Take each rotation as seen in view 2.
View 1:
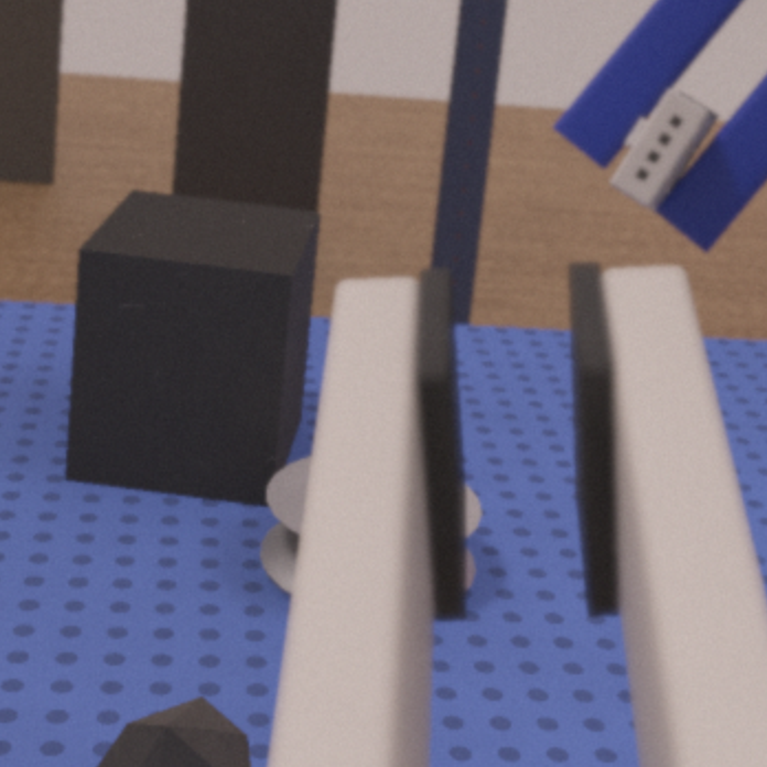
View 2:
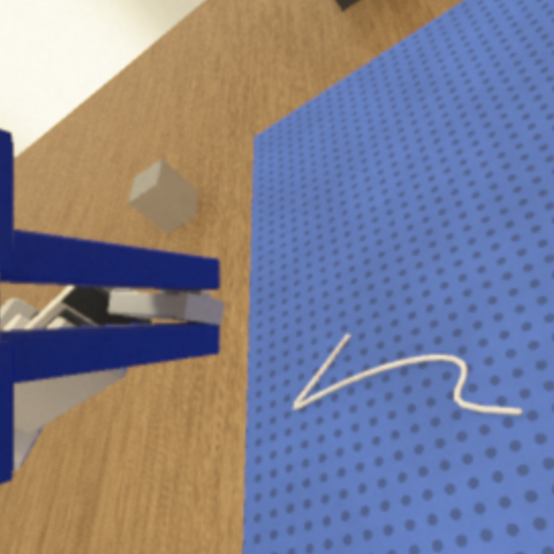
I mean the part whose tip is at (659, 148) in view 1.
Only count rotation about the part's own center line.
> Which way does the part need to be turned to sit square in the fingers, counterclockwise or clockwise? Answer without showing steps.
counterclockwise
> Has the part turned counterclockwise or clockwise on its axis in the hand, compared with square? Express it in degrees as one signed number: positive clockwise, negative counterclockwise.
7
